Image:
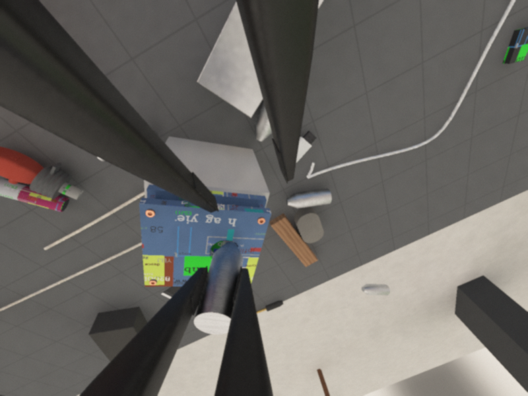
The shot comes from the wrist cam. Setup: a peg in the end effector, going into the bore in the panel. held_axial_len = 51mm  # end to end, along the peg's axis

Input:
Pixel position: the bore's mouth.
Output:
[224, 251]
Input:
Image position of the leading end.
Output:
[230, 245]
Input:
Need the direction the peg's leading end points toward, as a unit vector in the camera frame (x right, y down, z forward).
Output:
[0.03, -0.53, 0.84]
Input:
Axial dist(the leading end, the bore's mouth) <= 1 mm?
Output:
yes
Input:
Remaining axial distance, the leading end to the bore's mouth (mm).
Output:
1.0 mm
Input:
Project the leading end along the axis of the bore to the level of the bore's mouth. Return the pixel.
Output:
[230, 244]
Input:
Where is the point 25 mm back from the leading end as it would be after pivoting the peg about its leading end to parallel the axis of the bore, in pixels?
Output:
[233, 277]
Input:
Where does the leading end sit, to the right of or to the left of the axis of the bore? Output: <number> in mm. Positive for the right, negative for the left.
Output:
+4.1
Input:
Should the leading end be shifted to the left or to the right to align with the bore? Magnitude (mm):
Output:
4.1 mm left
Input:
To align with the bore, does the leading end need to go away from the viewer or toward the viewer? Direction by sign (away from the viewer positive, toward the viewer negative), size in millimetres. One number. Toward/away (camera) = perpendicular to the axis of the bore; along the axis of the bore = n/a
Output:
+5.8
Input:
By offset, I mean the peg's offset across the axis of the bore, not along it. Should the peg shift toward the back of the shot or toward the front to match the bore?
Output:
Toward the back
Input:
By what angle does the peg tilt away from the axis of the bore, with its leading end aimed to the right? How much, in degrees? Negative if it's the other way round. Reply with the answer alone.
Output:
+11.8
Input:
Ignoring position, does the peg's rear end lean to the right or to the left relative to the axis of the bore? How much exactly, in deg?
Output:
11.8 degrees left
